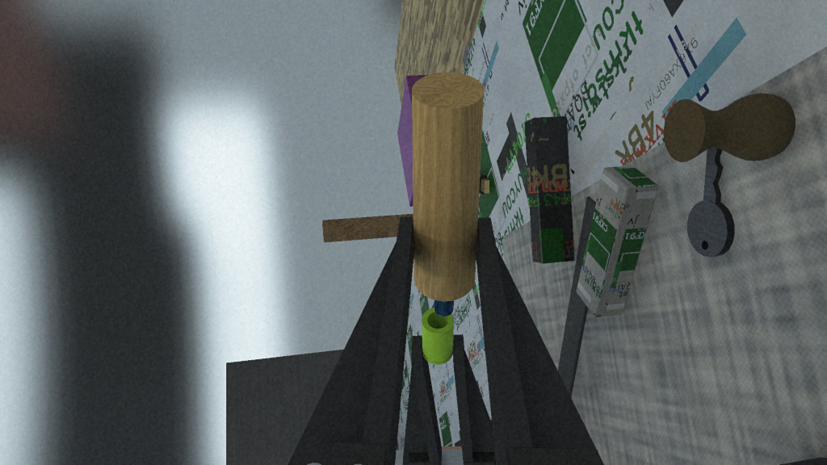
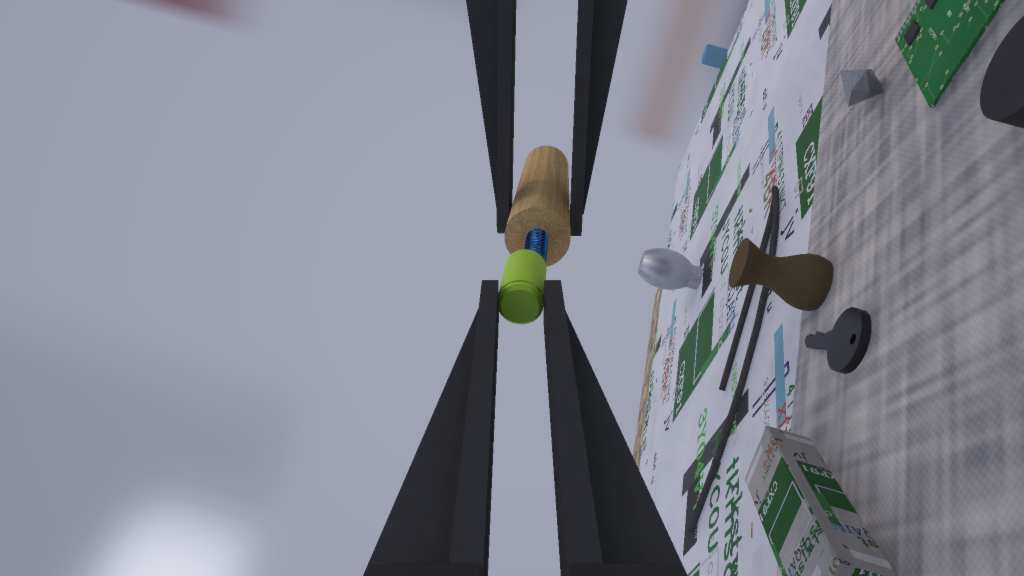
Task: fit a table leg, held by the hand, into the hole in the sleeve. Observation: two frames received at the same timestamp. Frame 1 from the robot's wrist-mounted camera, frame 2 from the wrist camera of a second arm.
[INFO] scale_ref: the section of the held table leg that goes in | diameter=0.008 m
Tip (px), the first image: (443, 309)
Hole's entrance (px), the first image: (437, 320)
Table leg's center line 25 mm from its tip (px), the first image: (444, 268)
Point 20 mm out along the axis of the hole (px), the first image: (438, 288)
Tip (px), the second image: (534, 262)
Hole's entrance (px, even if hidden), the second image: (525, 268)
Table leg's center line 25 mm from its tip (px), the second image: (538, 232)
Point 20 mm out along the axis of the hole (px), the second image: (529, 242)
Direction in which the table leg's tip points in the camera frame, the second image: [-0.08, 0.47, -0.88]
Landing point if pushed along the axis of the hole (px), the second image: (533, 271)
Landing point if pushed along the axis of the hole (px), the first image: (443, 318)
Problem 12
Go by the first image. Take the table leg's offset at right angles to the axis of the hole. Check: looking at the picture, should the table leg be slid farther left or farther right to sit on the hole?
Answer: Farther left
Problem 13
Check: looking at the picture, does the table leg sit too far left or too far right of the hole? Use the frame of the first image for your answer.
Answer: Too far right
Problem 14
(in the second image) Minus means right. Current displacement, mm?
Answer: -3 mm
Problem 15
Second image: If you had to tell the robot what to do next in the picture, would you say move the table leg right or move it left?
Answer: I'd say move it left.
